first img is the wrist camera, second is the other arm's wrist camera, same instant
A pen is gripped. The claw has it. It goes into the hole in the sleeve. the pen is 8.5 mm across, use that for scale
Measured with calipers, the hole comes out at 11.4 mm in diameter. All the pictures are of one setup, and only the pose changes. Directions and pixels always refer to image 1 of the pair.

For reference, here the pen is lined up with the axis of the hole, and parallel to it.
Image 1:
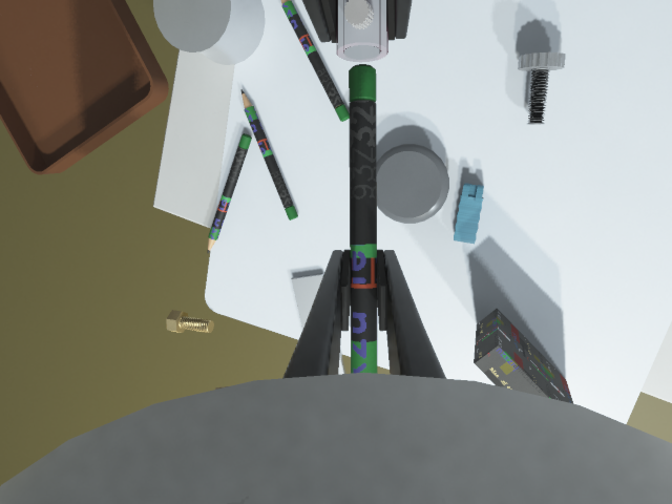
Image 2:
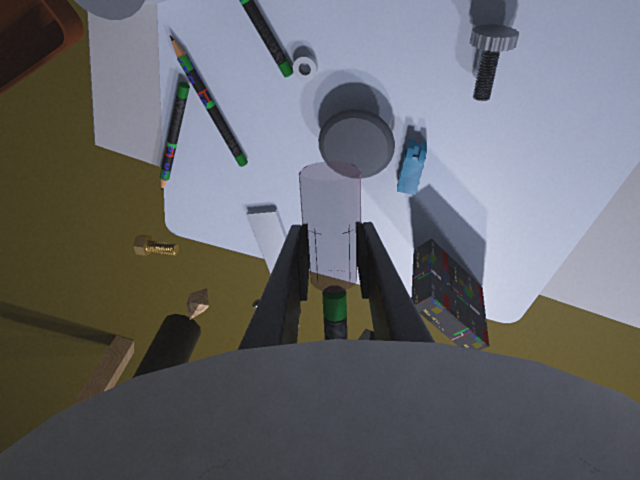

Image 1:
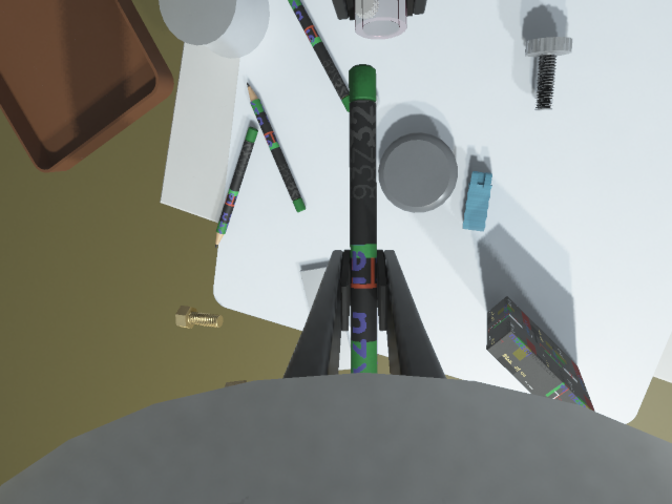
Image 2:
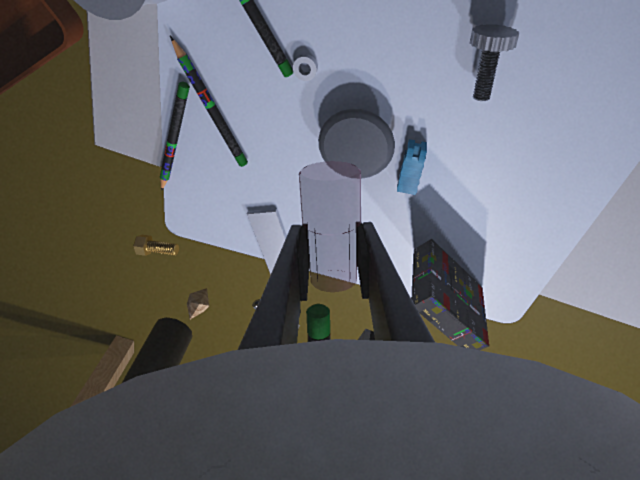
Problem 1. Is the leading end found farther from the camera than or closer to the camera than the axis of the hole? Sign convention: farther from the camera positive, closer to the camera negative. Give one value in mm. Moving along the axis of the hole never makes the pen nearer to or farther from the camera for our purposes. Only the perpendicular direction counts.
-0.4
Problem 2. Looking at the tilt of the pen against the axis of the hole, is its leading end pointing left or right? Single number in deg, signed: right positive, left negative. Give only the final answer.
1
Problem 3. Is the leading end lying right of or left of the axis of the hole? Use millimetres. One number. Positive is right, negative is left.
-6.0
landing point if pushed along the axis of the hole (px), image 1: (361, 29)

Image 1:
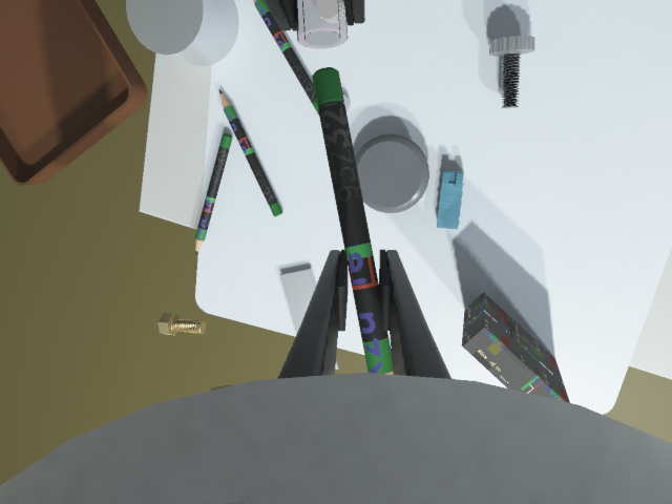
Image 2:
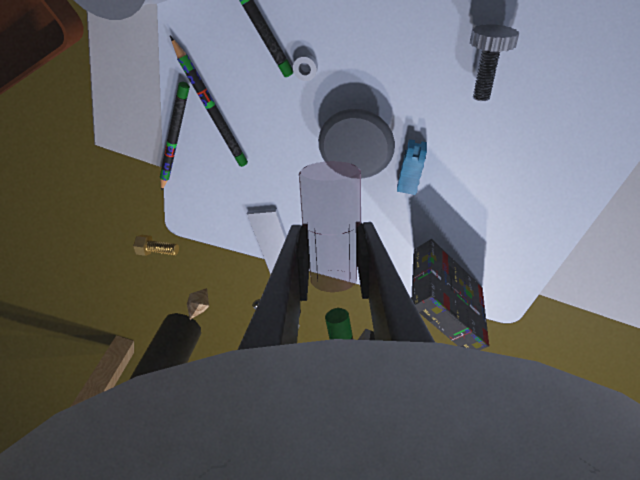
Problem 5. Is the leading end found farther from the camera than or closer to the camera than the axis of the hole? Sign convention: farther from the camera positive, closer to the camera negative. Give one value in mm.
-4.0
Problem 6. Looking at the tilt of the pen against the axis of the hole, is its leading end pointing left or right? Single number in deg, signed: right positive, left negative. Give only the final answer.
-7
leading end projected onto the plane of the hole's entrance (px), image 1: (322, 33)

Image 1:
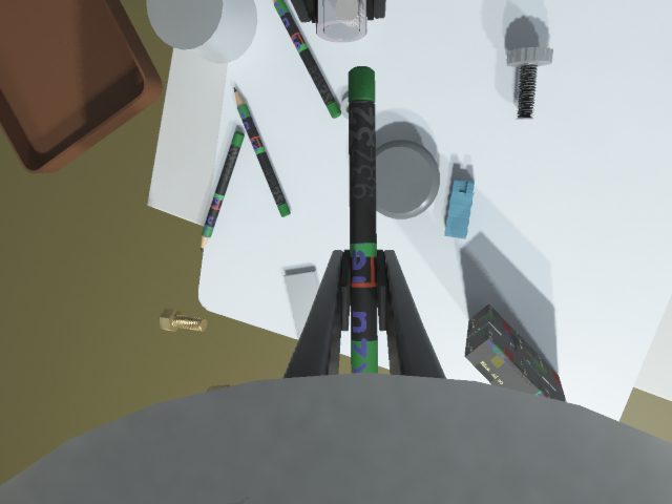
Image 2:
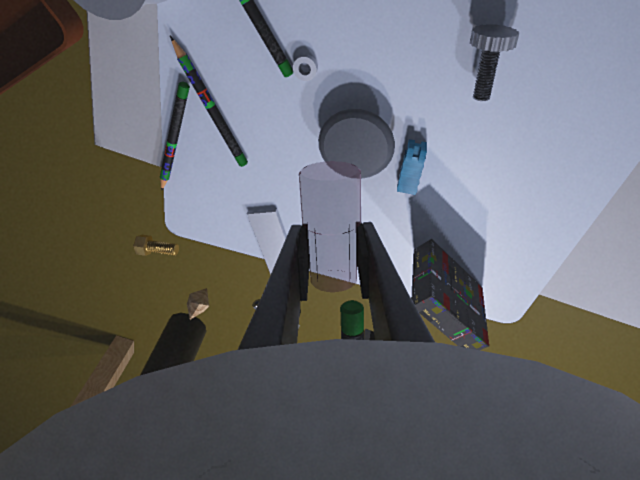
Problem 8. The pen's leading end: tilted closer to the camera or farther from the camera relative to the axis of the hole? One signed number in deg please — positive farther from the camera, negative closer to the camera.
1
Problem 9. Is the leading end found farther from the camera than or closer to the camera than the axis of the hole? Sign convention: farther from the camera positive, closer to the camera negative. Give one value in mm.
0.4
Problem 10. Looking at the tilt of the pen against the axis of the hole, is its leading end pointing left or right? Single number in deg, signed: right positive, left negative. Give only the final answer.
0
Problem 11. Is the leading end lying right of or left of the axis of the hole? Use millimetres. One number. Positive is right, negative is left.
6.2
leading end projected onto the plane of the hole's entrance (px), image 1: (361, 32)
